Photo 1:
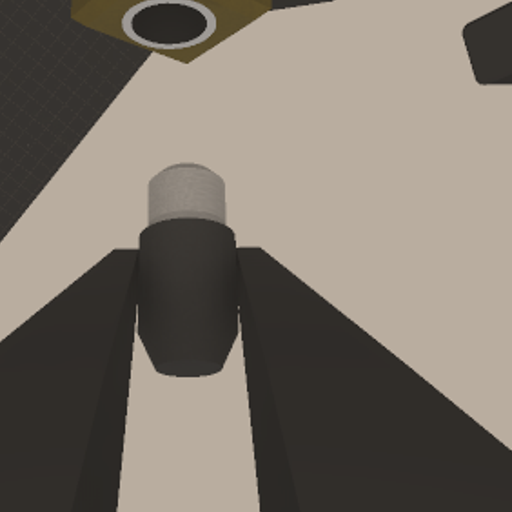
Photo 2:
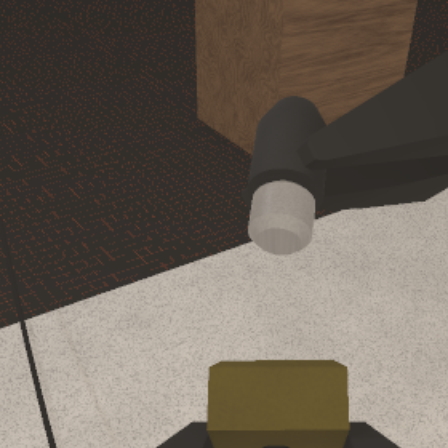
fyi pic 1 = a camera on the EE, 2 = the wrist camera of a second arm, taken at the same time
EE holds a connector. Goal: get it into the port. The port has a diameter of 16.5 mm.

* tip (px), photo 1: [186, 176]
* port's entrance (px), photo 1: [169, 24]
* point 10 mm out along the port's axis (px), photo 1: [169, 66]
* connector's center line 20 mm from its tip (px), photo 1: [187, 266]
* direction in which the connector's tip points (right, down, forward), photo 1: [0.00, -0.91, 0.42]
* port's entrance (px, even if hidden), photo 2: [276, 381]
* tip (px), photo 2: [278, 242]
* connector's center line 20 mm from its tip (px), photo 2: [287, 176]
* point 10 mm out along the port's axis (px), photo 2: [276, 341]
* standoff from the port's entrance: 34 mm
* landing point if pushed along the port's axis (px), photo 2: [278, 375]
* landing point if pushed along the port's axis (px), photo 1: [185, 28]

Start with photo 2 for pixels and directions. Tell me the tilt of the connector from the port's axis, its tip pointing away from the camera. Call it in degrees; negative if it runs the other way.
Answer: -5

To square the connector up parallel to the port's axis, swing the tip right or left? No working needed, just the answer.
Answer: right

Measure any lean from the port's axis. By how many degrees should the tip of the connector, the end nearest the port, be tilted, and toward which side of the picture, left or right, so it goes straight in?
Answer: 6° to the right

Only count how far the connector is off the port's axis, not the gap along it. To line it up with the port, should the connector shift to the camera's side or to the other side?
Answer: the other side

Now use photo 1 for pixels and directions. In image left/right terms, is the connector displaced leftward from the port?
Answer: No
